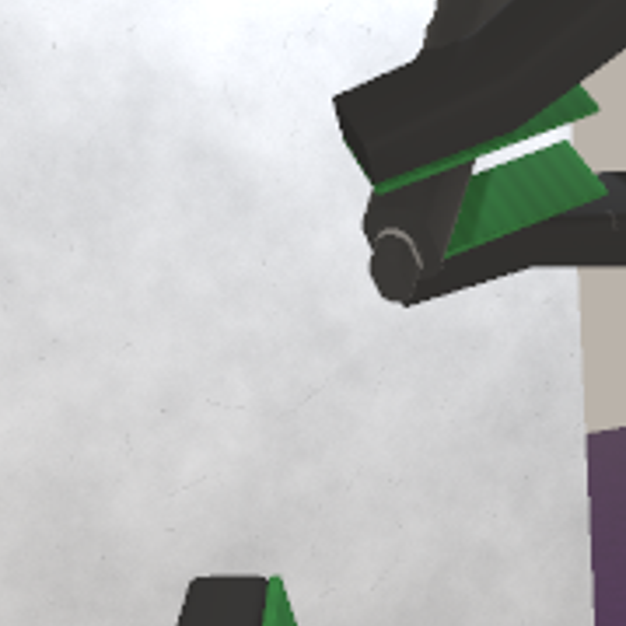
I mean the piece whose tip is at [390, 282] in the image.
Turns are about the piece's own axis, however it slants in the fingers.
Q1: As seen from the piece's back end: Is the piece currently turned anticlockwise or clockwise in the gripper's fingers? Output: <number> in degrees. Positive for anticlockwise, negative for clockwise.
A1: -8.3

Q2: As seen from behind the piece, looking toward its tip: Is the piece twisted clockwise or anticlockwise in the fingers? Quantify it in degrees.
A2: clockwise, 8.3 degrees
